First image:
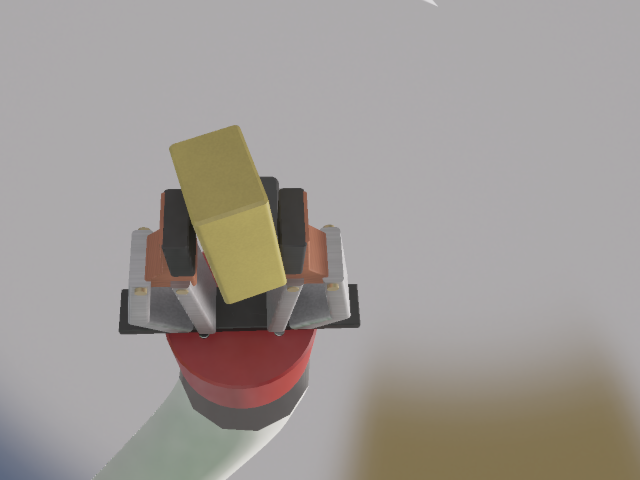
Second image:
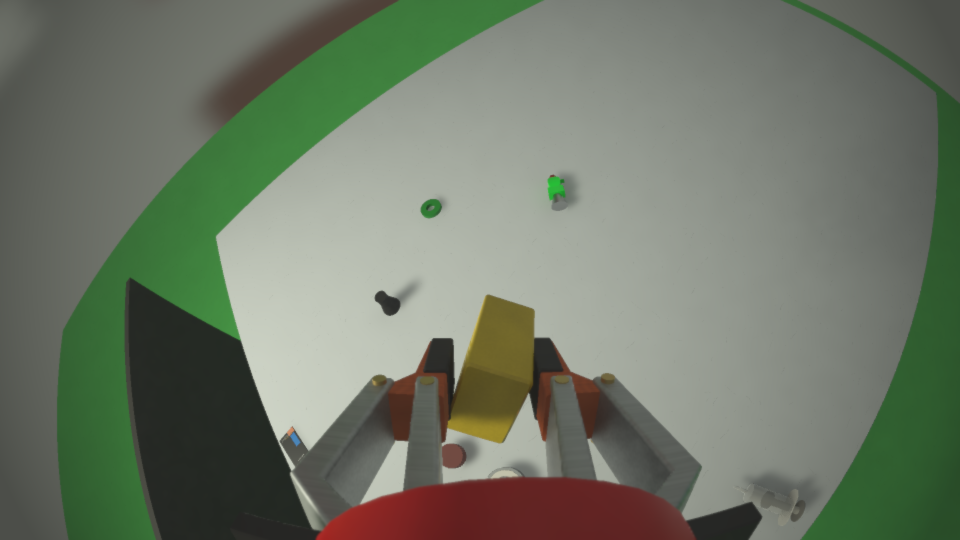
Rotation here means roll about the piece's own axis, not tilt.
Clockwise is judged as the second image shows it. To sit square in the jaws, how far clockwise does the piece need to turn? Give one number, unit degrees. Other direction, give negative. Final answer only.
-16
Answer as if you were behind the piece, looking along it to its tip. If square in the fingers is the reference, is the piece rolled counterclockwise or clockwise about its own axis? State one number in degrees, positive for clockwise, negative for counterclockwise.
16
